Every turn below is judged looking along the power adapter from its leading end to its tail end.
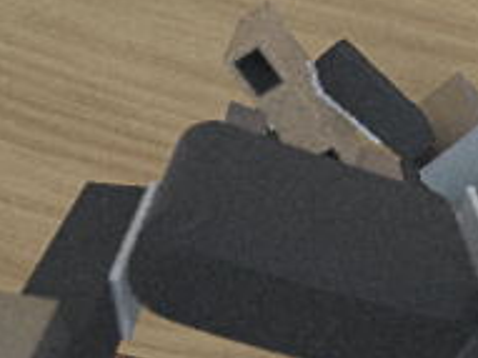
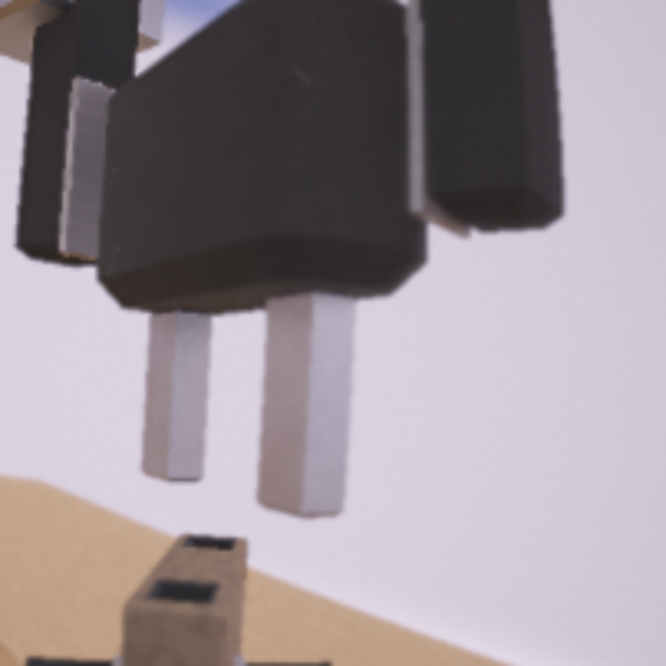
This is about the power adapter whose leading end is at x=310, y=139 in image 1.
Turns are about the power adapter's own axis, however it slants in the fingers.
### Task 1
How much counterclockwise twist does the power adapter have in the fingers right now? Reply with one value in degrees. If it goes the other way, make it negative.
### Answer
20
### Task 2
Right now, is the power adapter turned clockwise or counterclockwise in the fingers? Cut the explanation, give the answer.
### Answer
Counterclockwise
